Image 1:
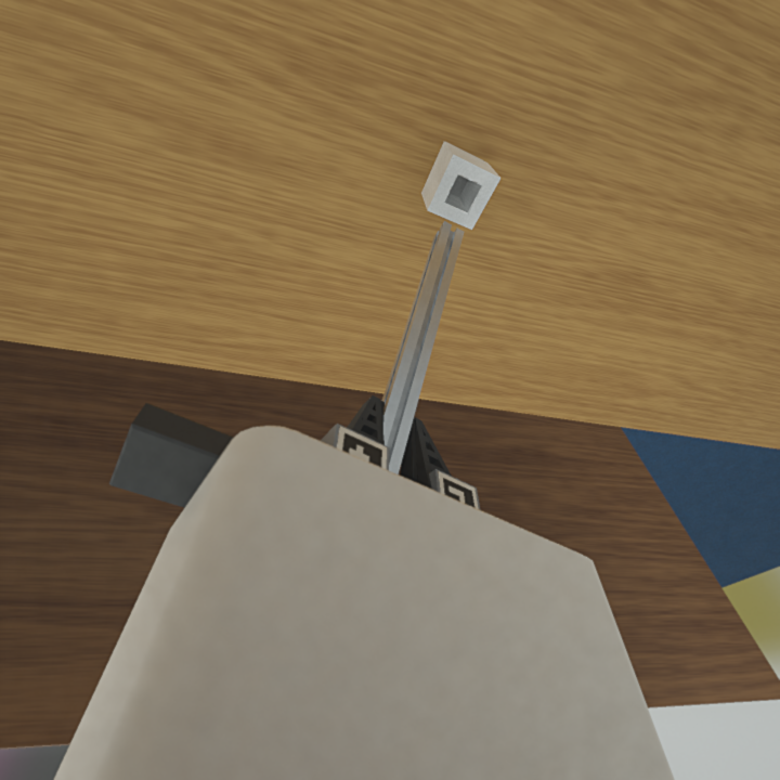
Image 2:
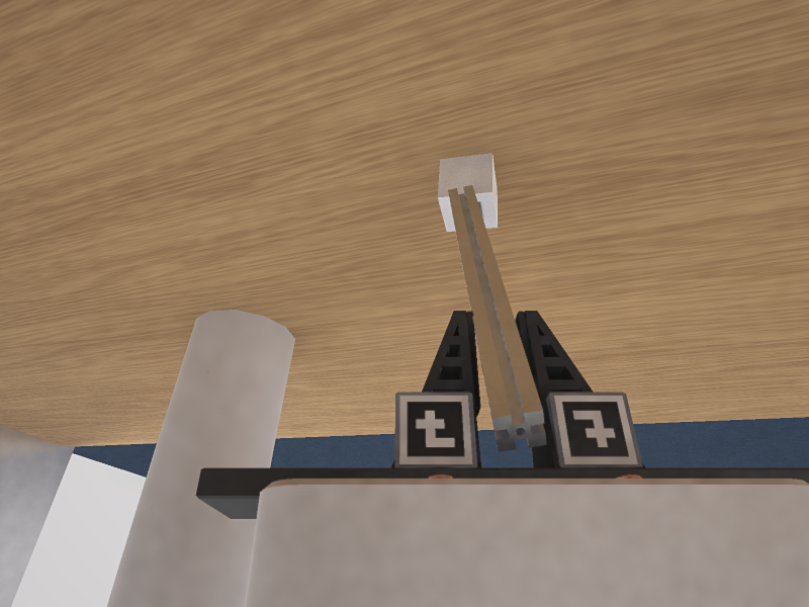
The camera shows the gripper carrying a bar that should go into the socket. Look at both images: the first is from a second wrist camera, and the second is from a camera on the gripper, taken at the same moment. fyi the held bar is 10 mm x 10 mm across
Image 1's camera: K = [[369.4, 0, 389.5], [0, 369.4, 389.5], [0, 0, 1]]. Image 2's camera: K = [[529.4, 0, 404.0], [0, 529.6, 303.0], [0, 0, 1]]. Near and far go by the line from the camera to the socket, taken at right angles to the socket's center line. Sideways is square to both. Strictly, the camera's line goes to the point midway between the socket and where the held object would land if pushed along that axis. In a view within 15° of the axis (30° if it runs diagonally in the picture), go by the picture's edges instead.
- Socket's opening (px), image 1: (463, 194)
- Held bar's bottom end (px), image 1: (448, 234)
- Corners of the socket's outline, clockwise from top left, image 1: (458, 174), (482, 186), (467, 213), (444, 202)
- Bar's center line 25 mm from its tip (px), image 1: (436, 276)
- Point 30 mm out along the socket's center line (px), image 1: (478, 222)
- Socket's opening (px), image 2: (468, 212)
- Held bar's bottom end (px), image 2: (462, 199)
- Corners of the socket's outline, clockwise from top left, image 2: (452, 205), (480, 202), (483, 220), (457, 222)
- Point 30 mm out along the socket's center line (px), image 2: (467, 269)
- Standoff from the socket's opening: 6 mm
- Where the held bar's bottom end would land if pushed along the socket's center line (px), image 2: (462, 188)
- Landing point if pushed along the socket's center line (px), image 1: (446, 228)
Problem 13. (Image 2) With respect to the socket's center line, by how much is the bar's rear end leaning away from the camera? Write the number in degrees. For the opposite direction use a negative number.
-27
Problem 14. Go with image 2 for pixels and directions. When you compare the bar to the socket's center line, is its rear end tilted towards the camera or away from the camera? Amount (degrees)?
27° towards
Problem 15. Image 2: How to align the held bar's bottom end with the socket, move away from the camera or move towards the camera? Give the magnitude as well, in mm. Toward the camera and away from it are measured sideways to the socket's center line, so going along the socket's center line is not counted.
15 mm away
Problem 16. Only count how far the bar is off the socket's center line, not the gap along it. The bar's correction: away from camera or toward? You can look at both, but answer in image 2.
Away from the camera.
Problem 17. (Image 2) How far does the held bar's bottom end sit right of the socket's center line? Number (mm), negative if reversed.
-3
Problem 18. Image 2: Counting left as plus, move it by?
-3 mm
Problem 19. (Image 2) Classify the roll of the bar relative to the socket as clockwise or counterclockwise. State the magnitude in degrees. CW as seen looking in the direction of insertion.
0°
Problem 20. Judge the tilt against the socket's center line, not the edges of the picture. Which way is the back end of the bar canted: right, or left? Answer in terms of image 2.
It's canted right.
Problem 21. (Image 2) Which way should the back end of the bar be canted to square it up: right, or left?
It should be canted left.
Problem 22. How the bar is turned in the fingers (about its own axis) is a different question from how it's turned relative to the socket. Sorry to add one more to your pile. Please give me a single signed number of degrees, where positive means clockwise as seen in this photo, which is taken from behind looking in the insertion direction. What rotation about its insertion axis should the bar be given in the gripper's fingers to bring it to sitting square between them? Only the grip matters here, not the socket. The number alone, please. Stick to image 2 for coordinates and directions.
12
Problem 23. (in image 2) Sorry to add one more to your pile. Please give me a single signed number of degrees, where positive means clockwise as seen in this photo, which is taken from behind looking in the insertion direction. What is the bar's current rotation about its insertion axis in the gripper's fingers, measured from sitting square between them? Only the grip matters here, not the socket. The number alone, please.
-12
